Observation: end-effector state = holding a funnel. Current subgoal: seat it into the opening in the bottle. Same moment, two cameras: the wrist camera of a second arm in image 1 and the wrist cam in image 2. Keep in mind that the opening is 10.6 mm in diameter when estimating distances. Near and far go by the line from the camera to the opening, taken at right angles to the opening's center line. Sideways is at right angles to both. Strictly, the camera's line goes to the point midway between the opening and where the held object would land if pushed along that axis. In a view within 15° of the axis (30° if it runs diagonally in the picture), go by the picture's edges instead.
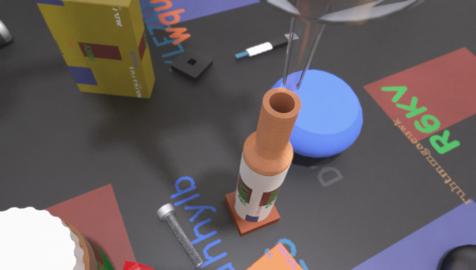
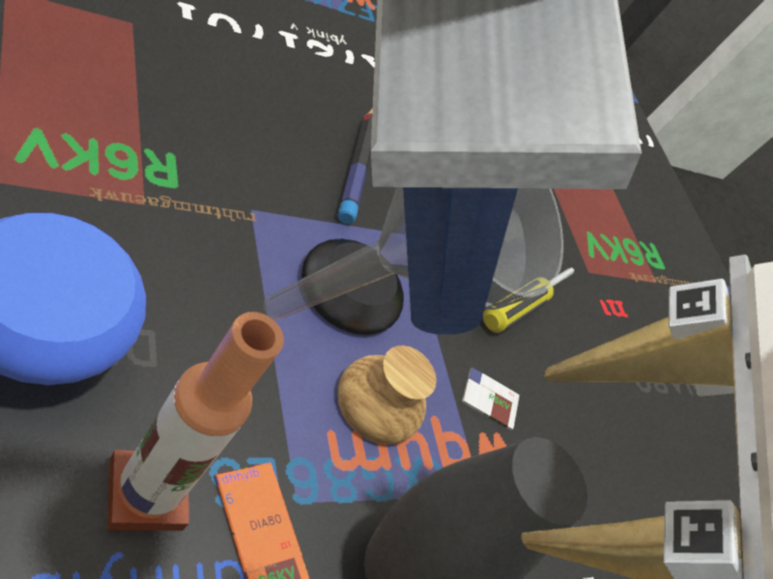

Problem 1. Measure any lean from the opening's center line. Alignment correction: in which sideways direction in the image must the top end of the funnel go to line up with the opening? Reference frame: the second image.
Left
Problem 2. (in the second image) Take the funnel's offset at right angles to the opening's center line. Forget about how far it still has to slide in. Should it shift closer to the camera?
Yes
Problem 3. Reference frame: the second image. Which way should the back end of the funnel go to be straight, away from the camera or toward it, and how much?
Away from the camera, 4 degrees.
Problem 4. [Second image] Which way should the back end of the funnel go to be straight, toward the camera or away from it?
Away from the camera, by 4°.
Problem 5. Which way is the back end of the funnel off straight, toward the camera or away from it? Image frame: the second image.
Toward the camera, by 4°.
